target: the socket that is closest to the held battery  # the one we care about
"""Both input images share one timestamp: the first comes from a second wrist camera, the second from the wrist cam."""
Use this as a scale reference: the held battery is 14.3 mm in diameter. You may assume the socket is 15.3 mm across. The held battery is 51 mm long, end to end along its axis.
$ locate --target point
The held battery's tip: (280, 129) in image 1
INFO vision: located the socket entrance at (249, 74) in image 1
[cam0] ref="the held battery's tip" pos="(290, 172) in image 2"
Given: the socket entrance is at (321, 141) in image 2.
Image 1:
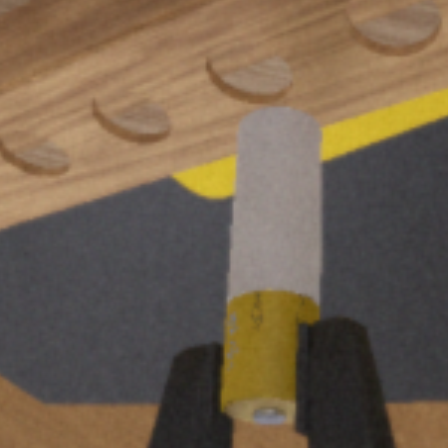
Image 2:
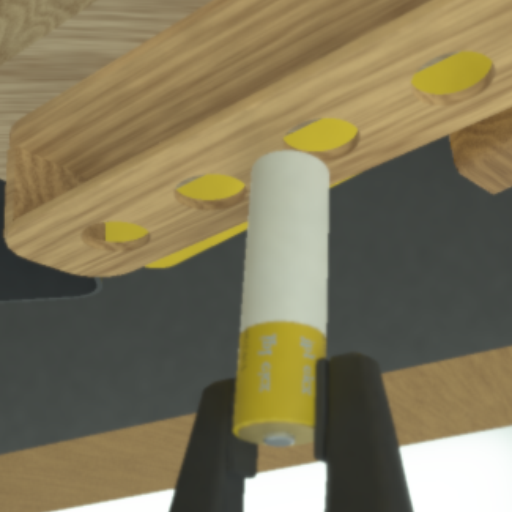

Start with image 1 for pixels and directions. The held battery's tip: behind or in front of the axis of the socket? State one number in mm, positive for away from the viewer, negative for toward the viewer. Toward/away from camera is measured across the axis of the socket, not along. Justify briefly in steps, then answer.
Image 1: tip at (280, 129), socket at (249, 74)
Image 2: tip at (290, 172), socket at (321, 141)
Let g be the gap along the axis, d the offset away from image 1's camera, and s the offset to the right in image 1
s ≈ 7.3 mm
In image 1 it looks 7.7 mm out along the axis: 0.74 g + 0.67 d - 0.02 s = 7.7
In image 2 it looks 5.0 mm out along the axis: 0.84 g - 0.52 d - 0.14 s = 5.0
Solving: g = 8.6 mm, d = 2.3 mm
Answer: 2.3
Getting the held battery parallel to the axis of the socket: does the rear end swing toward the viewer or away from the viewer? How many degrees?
toward, 3 degrees
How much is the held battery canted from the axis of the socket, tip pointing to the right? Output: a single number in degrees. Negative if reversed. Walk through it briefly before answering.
Tip at (280, 129)
50 mm back along its center line: (269, 411)
If it were straight, that would be at (222, 399)
The difference has a component of 50.1 px to the right
At about 6.97 px/mm, that's 50.1 / 6.97 = 7.2 mm
Its rear end leans asin(7.2 / 50) = 8° that way, so its tip points to the left
Answer: -8
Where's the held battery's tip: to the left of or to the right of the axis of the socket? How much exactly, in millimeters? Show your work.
Tip at (280, 129), socket at (249, 74)
Gap along the axis ≈ 8.5 mm
Pushed straight in, it lands at (288, 93)
Its miss has a component of 41.8 px to the right
Scale that way ≈ 5.76 px/mm
Offset = 41.8 / 5.76 = 7.3 mm
Answer: right, 7.3 mm
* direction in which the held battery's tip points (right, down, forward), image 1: [-0.01, -0.90, 0.43]
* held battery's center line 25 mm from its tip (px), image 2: (285, 292)
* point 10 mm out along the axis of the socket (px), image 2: (327, 185)
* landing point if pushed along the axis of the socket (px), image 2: (286, 133)
